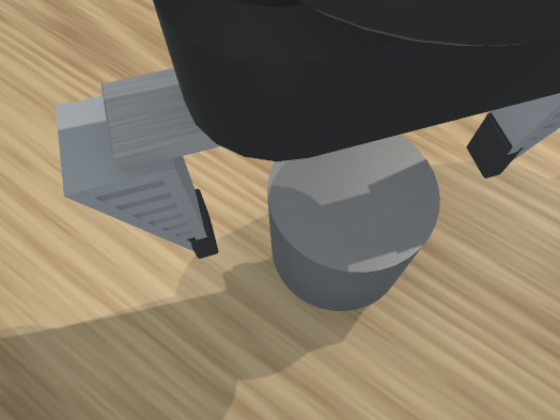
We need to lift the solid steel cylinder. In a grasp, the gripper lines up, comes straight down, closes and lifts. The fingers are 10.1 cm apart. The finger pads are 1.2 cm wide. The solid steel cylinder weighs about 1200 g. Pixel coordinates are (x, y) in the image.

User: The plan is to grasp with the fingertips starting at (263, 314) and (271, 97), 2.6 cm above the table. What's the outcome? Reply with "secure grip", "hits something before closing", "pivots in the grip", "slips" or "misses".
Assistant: slips
